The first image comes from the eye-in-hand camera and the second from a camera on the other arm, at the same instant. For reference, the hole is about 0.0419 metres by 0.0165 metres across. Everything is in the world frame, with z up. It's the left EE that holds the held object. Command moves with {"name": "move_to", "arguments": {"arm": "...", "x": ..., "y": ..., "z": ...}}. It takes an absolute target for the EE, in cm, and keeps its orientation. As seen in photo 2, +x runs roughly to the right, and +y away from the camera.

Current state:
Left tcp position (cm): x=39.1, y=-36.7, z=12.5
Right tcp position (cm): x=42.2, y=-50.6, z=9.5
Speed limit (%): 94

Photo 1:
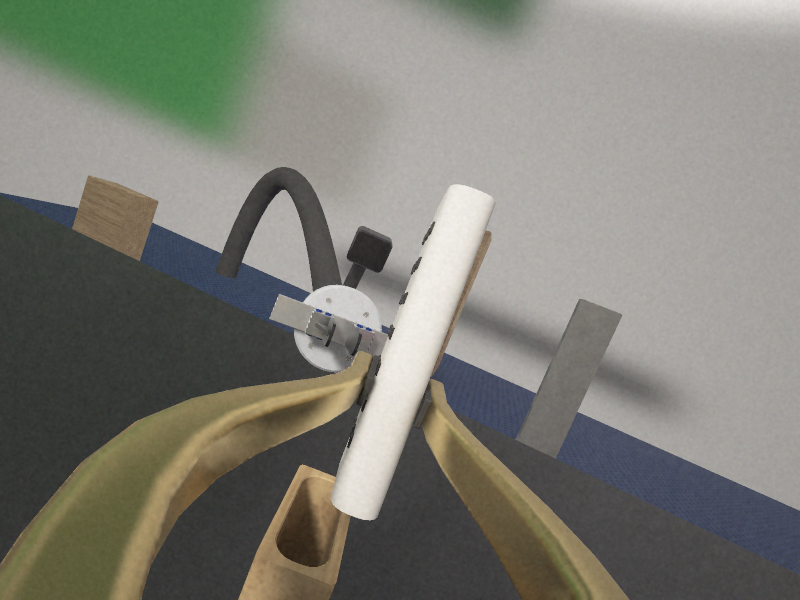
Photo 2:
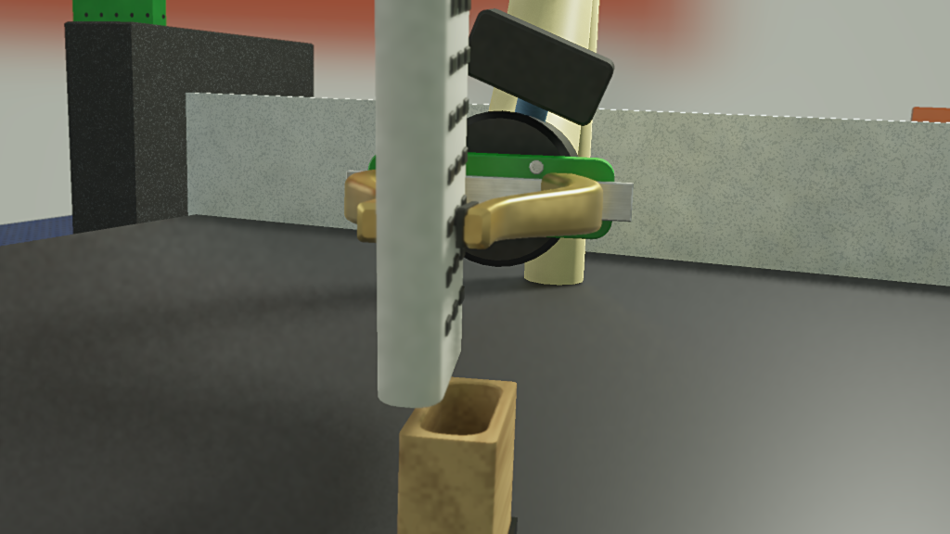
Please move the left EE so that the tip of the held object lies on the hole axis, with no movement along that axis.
{"name": "move_to", "arguments": {"arm": "left", "x": 40.1, "y": -36.1, "z": 12.5}}
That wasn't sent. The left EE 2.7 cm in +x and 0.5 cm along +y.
{"name": "move_to", "arguments": {"arm": "left", "x": 41.8, "y": -36.2, "z": 12.5}}
